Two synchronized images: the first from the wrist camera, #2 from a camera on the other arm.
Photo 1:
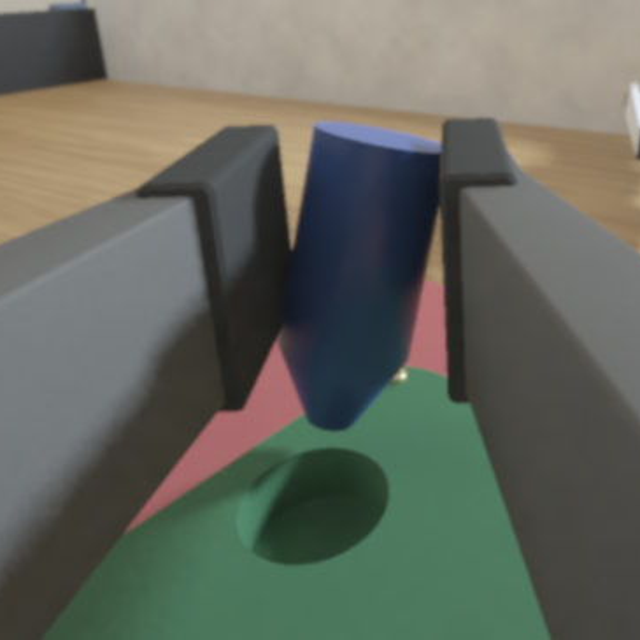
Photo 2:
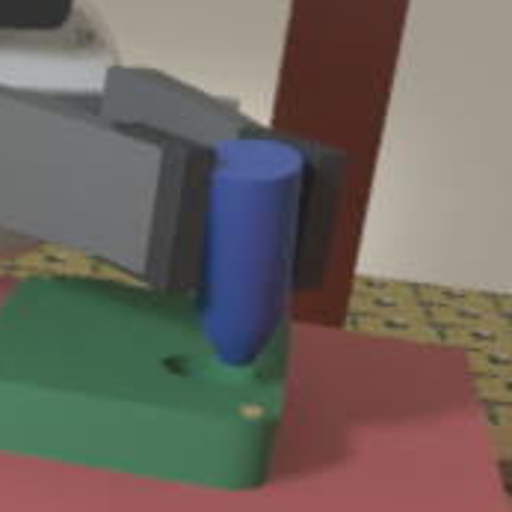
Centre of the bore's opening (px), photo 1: (315, 500)
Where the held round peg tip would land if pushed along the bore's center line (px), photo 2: (233, 384)
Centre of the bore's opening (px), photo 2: (209, 369)
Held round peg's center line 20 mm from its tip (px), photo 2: (243, 264)
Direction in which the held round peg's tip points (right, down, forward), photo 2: [0.03, 0.81, 0.59]
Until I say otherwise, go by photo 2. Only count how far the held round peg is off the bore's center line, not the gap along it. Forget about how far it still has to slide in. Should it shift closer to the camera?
No
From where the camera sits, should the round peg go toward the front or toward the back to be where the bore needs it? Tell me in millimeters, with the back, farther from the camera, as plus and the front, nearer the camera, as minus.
+8 mm
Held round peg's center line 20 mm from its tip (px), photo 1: (356, 284)
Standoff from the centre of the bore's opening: 0.5 cm
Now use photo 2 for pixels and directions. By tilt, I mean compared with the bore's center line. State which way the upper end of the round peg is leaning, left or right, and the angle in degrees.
Left, 6 degrees
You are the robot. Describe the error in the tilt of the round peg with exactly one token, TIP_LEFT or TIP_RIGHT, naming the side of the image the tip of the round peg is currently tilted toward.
TIP_RIGHT
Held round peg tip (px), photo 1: (331, 416)
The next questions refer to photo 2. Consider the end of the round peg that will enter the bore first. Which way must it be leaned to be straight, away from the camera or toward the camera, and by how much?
Toward the camera, 15°
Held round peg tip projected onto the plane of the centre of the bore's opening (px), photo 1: (334, 448)
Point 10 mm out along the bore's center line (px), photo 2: (217, 321)
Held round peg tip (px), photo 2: (237, 357)
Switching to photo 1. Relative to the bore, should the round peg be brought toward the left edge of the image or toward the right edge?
It should be brought toward the left edge.
